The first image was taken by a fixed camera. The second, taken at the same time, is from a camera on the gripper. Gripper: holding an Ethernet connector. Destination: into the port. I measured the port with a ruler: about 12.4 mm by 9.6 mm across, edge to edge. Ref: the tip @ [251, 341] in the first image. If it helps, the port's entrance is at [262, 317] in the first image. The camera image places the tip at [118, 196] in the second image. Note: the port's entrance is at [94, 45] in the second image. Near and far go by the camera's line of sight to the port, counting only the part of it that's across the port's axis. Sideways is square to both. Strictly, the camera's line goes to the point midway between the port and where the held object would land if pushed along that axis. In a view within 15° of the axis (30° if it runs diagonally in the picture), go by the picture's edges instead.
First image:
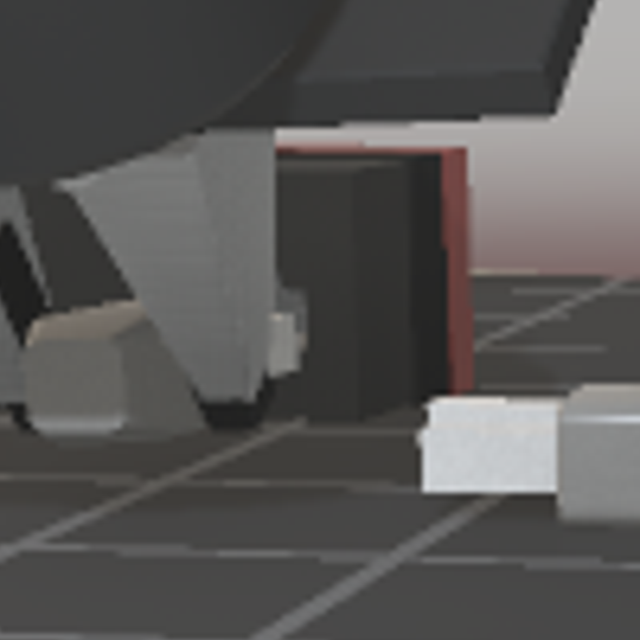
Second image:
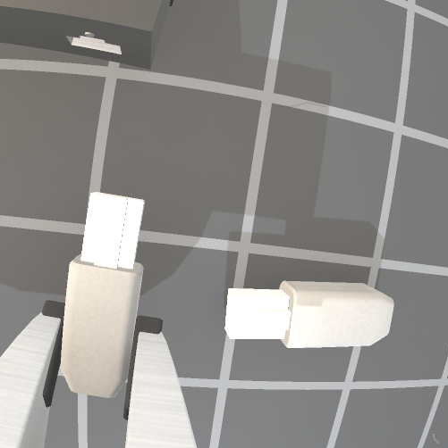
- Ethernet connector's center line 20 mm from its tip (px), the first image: [180, 359]
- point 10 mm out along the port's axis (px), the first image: [227, 327]
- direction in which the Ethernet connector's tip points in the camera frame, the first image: [0.30, -0.22, 0.93]
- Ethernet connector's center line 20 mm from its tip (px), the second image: [105, 284]
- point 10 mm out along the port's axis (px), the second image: [82, 87]
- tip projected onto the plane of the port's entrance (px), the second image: [154, 56]
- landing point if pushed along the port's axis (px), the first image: [361, 311]
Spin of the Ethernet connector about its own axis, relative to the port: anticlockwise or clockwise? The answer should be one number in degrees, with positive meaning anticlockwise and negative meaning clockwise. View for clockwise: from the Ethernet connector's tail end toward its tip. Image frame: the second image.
2
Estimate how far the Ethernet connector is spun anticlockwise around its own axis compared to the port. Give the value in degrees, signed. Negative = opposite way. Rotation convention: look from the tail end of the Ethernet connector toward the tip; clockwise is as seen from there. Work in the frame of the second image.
2
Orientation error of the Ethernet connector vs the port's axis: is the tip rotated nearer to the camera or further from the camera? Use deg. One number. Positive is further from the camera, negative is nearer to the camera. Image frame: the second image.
2
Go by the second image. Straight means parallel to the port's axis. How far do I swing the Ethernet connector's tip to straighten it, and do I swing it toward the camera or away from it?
2°, toward the camera
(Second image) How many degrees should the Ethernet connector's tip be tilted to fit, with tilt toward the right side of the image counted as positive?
2°
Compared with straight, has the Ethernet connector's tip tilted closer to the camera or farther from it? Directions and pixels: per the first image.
Farther from the camera.
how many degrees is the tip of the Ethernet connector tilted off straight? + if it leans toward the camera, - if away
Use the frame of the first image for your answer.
-3°
